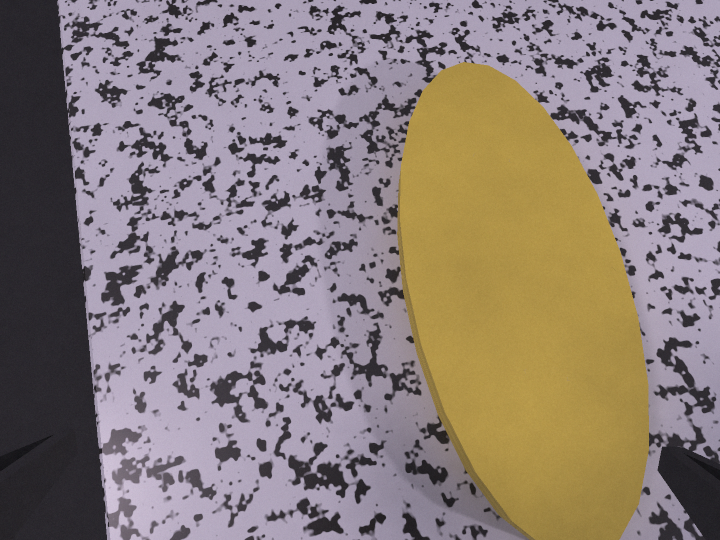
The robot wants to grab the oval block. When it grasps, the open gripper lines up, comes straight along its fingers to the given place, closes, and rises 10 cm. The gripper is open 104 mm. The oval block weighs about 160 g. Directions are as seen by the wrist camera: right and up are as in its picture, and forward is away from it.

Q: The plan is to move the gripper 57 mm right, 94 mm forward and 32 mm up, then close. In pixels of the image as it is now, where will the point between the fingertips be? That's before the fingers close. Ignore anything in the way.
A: [516, 270]

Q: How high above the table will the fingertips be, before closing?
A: 12 mm

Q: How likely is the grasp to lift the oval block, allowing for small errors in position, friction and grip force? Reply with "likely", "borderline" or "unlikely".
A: likely

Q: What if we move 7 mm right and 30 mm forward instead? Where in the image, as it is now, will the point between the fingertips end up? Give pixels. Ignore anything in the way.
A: [394, 404]

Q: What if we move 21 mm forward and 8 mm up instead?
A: [363, 377]

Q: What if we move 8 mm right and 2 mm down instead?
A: [412, 460]
